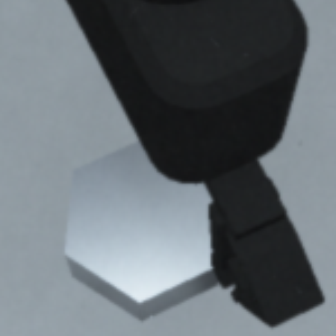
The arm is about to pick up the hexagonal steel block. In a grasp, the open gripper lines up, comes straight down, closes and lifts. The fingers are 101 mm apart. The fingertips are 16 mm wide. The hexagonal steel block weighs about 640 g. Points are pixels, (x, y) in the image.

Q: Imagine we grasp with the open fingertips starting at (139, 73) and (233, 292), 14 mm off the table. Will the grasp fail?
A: Yes.
